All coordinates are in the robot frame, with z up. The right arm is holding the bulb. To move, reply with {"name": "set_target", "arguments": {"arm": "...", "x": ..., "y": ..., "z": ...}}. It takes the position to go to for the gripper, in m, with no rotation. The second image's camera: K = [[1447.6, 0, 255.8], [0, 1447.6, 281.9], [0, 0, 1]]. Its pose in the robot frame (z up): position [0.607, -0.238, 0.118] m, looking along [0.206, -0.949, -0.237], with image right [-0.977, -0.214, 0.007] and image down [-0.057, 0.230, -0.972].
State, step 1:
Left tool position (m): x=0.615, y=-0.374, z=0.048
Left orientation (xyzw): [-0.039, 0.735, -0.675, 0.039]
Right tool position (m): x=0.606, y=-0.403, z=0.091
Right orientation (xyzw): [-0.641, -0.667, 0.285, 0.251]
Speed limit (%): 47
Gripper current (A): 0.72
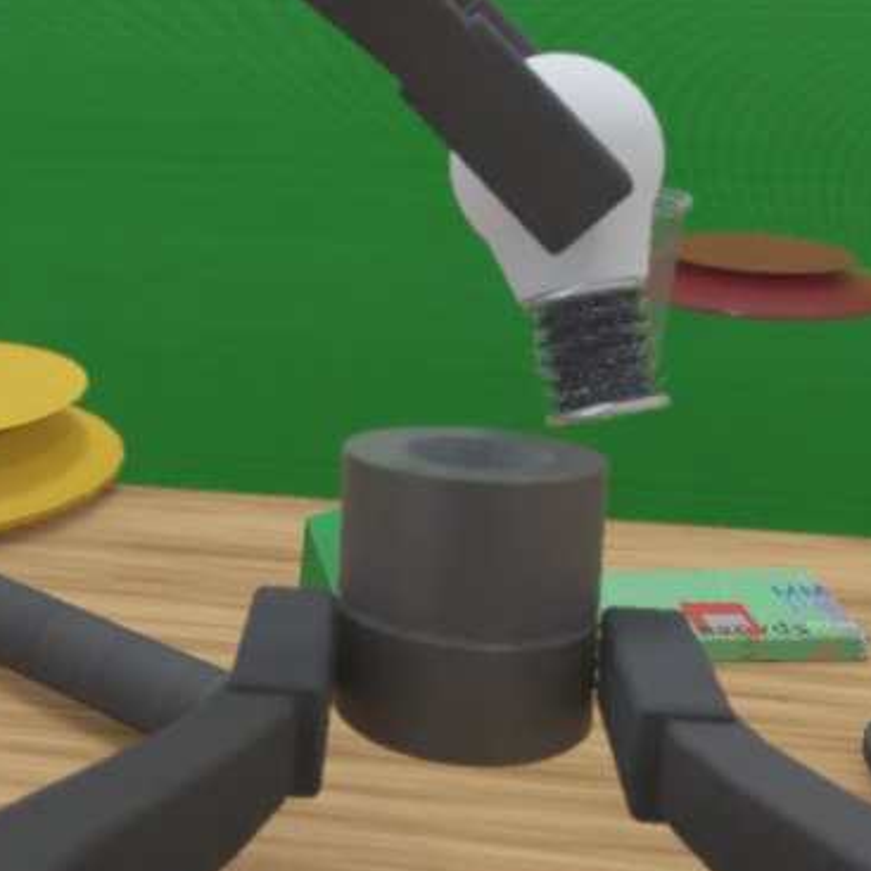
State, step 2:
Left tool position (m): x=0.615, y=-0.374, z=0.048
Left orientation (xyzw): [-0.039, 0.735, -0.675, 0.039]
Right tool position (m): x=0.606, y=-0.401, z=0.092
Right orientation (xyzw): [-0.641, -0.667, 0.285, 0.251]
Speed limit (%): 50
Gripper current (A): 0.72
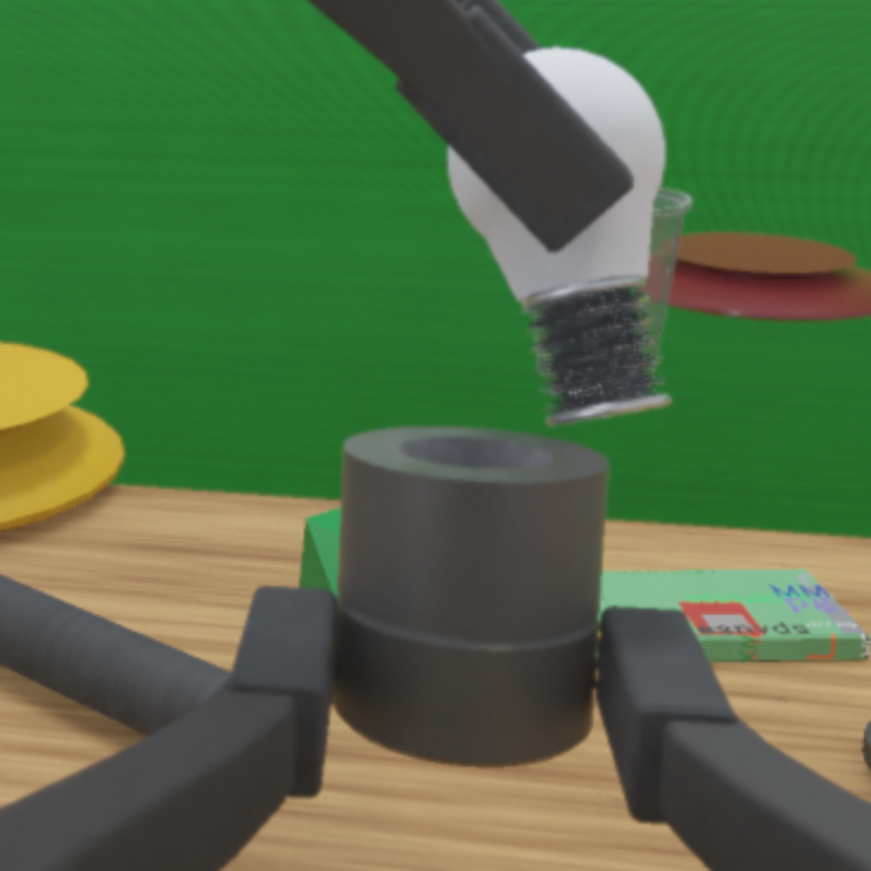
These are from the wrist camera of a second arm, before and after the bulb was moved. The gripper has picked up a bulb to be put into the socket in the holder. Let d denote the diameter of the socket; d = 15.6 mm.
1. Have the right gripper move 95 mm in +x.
{"name": "set_target", "arguments": {"arm": "right", "x": 0.701, "y": -0.401, "z": 0.092}}
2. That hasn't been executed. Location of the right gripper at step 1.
x=0.606, y=-0.403, z=0.091
